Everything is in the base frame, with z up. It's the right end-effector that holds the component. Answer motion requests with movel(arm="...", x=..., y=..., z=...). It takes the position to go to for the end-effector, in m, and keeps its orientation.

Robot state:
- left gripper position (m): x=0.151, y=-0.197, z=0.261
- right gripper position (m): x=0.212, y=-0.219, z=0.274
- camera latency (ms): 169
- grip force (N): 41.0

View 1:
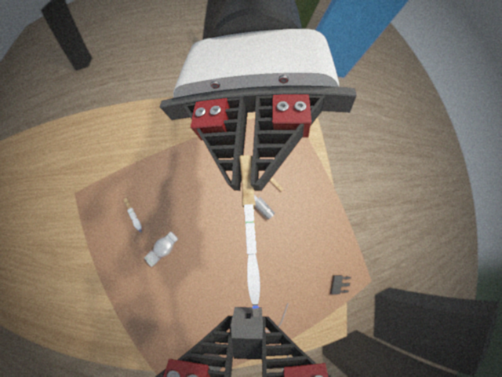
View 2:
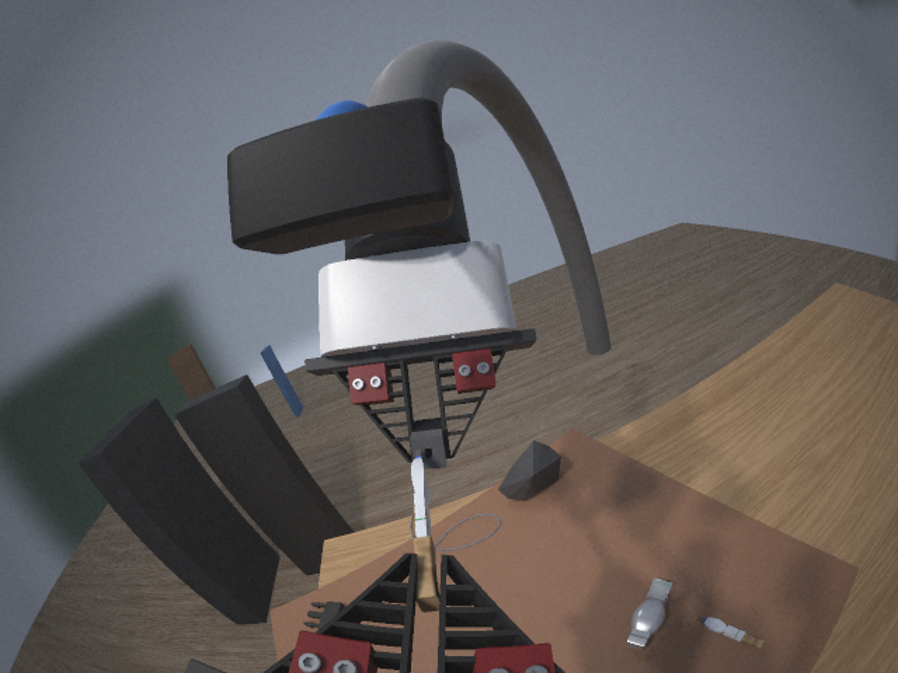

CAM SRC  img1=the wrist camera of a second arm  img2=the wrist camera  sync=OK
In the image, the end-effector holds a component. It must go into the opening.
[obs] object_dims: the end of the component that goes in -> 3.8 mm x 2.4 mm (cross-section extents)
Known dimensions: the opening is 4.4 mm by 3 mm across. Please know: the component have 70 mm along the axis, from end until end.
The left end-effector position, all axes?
x=0.151, y=-0.197, z=0.261
